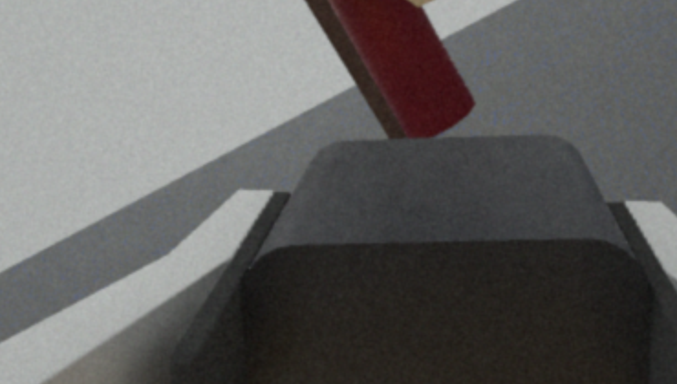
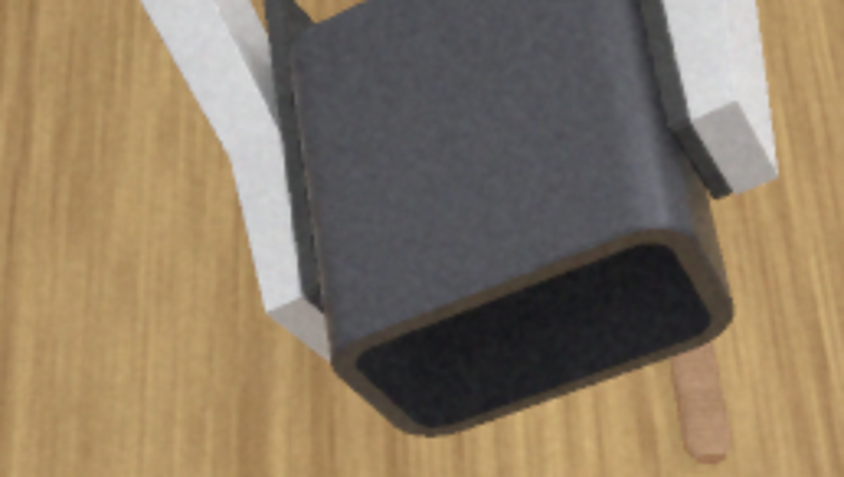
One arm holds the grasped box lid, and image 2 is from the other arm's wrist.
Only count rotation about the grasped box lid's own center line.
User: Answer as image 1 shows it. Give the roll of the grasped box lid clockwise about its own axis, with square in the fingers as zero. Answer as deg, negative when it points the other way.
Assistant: -3.3
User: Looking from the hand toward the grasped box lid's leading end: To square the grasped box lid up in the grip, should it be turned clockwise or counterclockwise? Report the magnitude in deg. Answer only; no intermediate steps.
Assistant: 3.3° clockwise
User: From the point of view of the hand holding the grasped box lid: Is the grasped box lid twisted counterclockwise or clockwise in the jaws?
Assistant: counterclockwise
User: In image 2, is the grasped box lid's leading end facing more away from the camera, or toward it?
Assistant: toward
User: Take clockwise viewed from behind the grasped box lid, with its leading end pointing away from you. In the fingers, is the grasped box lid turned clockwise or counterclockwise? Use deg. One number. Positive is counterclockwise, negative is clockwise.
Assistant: +3.3
